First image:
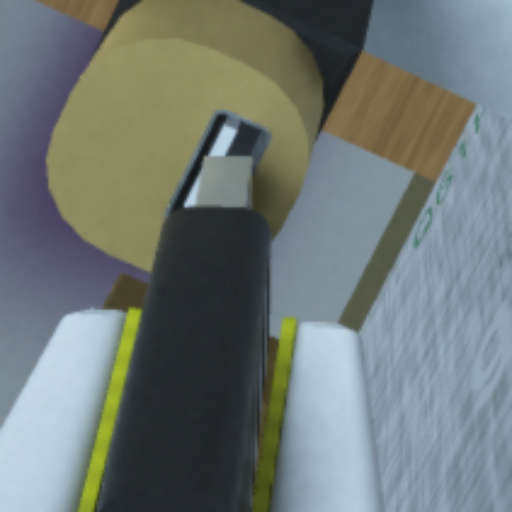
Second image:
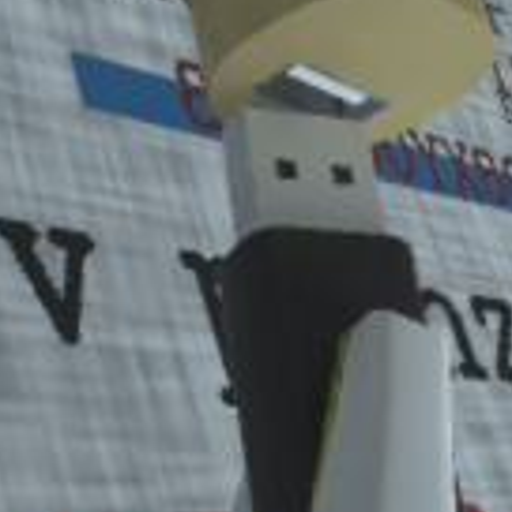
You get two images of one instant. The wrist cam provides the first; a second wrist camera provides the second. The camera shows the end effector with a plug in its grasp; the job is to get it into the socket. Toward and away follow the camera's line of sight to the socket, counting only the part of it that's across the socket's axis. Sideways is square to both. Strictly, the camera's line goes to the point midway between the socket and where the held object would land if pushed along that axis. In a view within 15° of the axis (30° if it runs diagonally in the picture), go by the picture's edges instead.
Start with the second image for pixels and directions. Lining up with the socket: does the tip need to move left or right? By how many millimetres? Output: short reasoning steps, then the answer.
Tip at (294,124), socket at (321,97)
Gap along the axis ≈ 2.1 mm
Pushed straight in, it lands at (289,104)
Its miss has a component of 33.4 px left
Scale that way ≈ 11.59 px/mm
Offset = 33.4 / 11.59 = 2.9 mm
So: 2.9 mm right
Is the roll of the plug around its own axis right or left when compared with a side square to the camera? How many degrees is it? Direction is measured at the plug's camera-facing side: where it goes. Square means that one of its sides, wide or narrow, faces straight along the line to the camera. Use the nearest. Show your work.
Across its tip, its midline runs from (230,116) to (355,132)
Square to the camera, that would run from (224,134) to (363,114)
So it's rolled about 30° right
So: 30° right
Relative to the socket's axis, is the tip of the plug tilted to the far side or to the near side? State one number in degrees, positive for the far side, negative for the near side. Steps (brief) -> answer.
If it were straight, the plug would be seen about 60° from end-on
It's seen about 63° from end-on
Its tail end leans 63 - 60 = 3° to the far side, so its tip points to the near side
So: -3
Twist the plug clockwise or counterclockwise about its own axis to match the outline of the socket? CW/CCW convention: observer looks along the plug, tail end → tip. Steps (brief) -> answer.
Across its tip, its midline runs from (230,116) to (355,132)
Matched to the socket, that would run from (247,104) to (338,143)
So it's rolled about 23° counterclockwise
So: clockwise
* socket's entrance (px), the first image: (217,176)
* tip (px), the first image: (228,211)
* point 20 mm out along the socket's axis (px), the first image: (177,282)
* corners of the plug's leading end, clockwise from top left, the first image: (204,154), (253,155), (251,265), (203,265)
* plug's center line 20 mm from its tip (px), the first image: (207,333)
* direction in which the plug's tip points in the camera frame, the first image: [-0.11, -0.37, 0.92]
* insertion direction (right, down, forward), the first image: [-0.04, -0.32, 0.95]
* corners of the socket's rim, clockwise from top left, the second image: (251,91), (296,61), (389,104), (345,131)
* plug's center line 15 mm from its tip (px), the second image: (319,286)
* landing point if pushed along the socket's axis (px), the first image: (231,201)
